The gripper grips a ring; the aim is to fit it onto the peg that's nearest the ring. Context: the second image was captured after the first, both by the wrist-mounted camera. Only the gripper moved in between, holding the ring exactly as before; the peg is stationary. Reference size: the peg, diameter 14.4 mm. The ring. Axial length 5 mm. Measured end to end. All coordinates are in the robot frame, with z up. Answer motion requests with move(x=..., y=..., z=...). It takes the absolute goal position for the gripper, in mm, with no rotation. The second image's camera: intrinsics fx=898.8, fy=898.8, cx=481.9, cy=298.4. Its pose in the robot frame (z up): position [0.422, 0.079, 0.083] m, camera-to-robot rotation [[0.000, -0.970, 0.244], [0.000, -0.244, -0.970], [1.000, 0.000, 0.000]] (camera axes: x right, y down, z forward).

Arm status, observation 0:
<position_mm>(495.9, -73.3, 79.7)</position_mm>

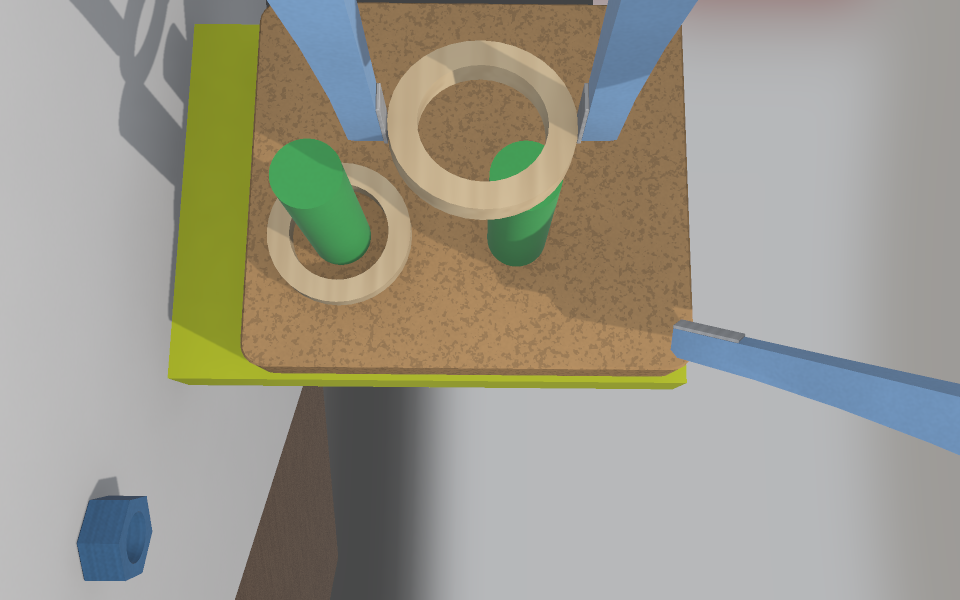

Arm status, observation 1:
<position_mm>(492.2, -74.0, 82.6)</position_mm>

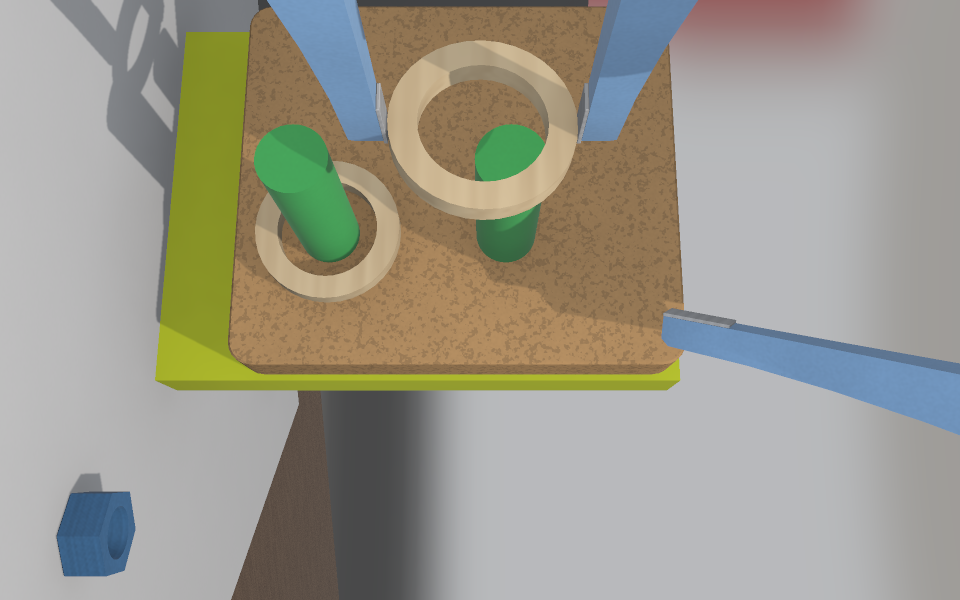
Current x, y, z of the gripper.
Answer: (492.2, -74.0, 82.6)
